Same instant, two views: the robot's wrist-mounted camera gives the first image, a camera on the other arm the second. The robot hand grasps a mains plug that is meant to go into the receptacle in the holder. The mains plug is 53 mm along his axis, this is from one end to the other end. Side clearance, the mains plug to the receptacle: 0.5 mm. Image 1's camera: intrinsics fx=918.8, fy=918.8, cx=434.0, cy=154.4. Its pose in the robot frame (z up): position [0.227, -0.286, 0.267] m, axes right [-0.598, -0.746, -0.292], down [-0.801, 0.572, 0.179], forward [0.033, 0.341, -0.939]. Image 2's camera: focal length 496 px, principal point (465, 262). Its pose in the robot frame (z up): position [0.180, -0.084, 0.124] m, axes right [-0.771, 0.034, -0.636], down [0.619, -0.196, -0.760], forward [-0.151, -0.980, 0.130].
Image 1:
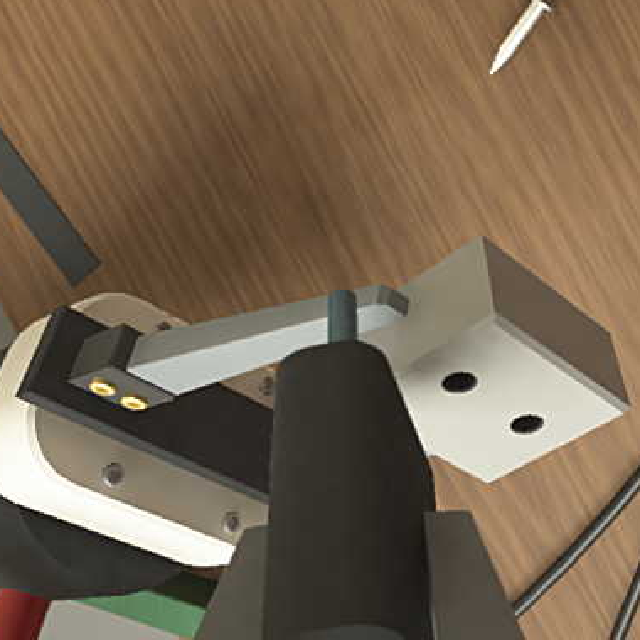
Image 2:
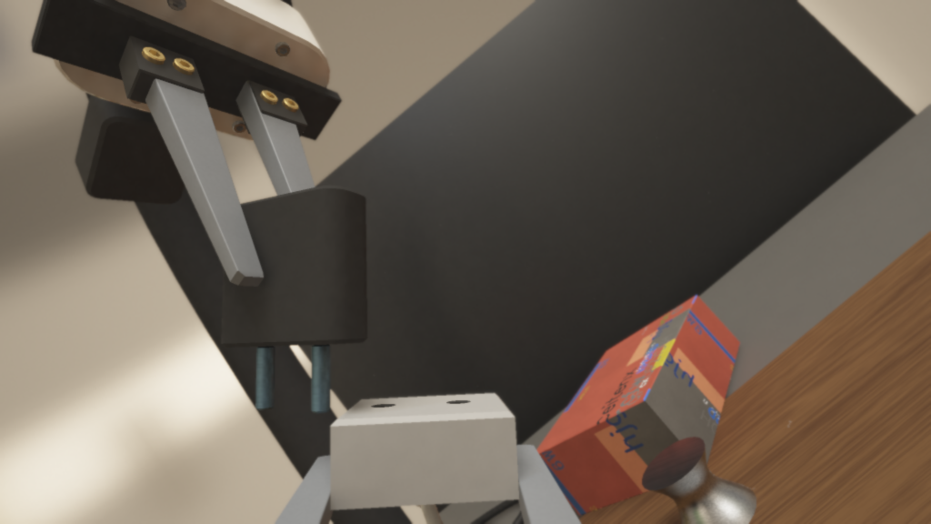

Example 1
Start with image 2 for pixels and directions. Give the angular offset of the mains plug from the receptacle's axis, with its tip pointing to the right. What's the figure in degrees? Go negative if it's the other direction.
0
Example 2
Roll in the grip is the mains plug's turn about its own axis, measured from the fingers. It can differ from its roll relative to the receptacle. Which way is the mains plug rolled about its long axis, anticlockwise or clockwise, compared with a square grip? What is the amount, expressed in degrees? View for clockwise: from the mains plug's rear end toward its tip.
12° anticlockwise
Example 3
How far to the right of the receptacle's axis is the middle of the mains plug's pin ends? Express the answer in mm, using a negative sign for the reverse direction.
-31.6
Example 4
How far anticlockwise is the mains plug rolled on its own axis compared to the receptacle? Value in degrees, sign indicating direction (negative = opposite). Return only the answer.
-30
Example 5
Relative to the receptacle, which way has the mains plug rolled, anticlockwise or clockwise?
clockwise
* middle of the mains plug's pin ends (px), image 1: (358, 333)
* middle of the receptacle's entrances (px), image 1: (494, 404)
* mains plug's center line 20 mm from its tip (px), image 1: (361, 448)
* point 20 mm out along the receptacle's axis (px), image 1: (510, 513)
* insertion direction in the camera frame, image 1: [-0.08, -0.66, 0.75]
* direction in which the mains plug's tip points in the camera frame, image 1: [-0.08, -0.66, 0.75]
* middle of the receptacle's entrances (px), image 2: (421, 403)
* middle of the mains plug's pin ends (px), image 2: (292, 410)
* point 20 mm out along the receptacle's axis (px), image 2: (418, 324)
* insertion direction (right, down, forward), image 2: [0.04, 0.99, -0.14]
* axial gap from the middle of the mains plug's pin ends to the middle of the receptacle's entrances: 0.2 mm
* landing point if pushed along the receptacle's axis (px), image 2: (292, 411)
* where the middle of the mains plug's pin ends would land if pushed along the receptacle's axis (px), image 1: (358, 332)
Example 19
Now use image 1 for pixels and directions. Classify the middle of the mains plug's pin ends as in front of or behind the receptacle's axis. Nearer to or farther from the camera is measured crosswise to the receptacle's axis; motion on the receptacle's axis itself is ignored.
in front
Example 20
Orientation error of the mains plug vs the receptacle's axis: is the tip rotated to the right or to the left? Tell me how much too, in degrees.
0°
